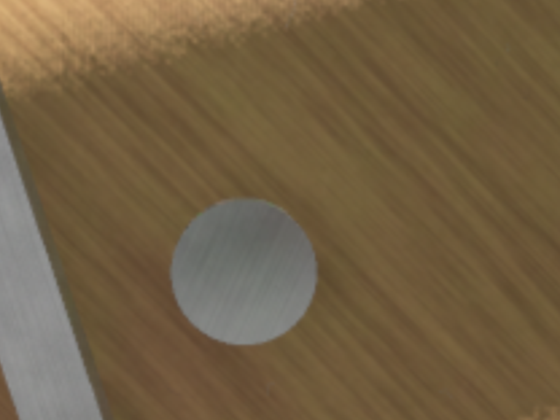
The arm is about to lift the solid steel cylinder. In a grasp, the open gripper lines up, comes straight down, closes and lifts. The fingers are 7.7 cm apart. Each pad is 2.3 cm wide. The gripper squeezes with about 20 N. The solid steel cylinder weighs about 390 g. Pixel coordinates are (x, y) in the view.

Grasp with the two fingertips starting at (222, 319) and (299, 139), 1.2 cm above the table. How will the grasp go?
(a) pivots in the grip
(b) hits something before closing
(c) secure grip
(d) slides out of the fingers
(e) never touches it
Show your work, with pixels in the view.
Way in: a finger hits the solid steel cylinder at (248, 336).
Answer: b
